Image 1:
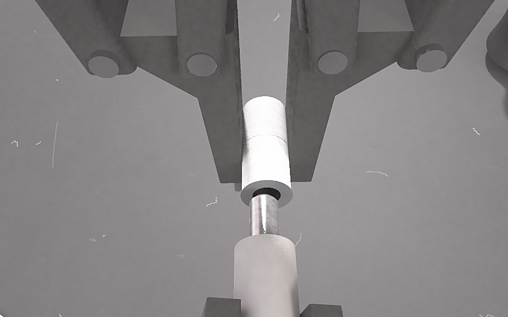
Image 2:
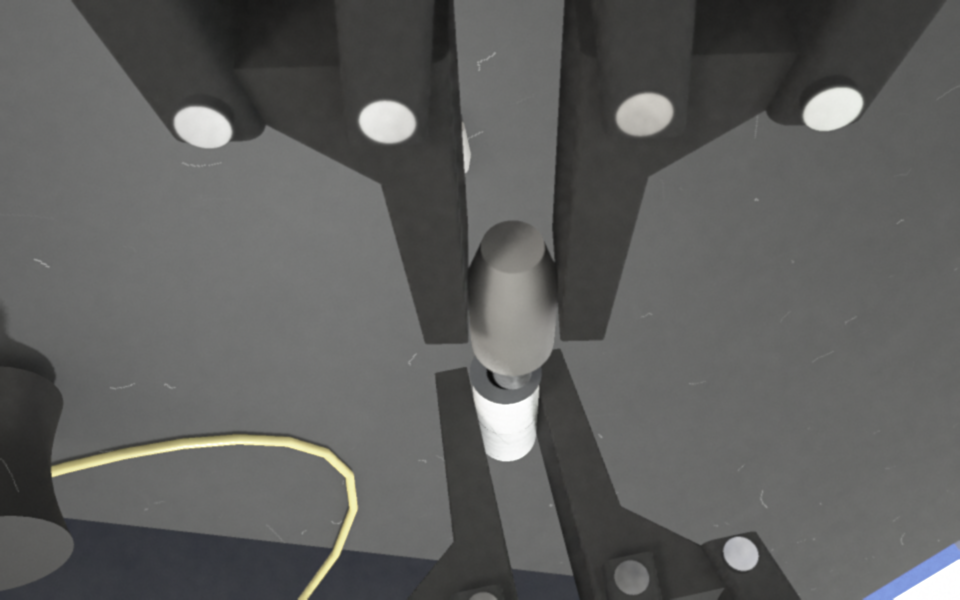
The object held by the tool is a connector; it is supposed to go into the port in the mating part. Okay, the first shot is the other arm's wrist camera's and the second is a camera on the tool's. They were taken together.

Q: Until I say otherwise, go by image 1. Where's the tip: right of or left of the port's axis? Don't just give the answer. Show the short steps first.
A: Tip at (263, 199), port at (266, 195)
Gap along the axis ≈ 2.0 mm
Pushed straight in, it lands at (263, 191)
Its miss has a component of 3.2 px left
Scale that way ≈ 5.0 px/mm
Offset = 3.2 / 5.0 = 0.6 mm
=> Left

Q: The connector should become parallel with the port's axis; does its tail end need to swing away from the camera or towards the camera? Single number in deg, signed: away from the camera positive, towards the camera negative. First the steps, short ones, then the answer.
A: If it were straight, the connector would be seen about 55° from end-on
It's seen about 55° from end-on
Its tail end leans 55 - 55 = 0°
=> 0

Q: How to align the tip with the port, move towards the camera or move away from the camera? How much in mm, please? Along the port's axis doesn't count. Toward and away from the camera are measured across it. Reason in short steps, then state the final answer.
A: Image 1: tip at (263, 199), port at (266, 195)
Image 2: tip at (512, 374), port at (505, 371)
Let g be the gap along the axis, d the offset away from image 1's camera, and s the offset to the right in image 1
s ≈ -0.6 mm
In image 1 it looks 0.8 mm out along the axis: 0.82 g + 0.58 d = 0.8
In image 2 it looks -0.3 mm out along the axis: 0.43 g + 0.88 d - 0.2 s = -0.3
Solving: g = 2.0 mm, d = -1.5 mm
=> 1.5 mm away
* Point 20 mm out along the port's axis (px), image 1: (269, 289)
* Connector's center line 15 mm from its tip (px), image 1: (265, 269)
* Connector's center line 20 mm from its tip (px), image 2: (512, 304)
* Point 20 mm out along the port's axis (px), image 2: (504, 303)
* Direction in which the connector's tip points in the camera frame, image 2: [0.03, 0.50, 0.86]
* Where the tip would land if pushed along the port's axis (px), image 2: (512, 380)
